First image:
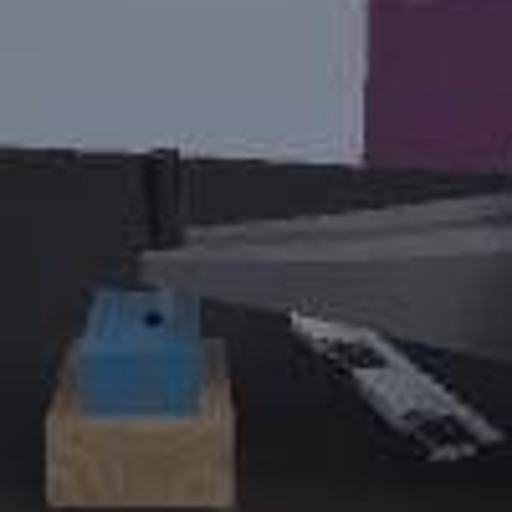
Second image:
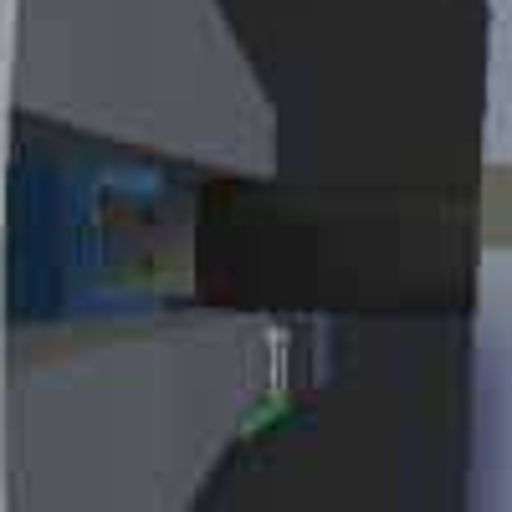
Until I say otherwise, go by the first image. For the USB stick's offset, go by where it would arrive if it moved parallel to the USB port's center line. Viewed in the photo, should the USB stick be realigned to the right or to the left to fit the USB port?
Left

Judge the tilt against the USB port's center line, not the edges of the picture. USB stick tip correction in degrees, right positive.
-5

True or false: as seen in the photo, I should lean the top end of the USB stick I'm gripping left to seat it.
False
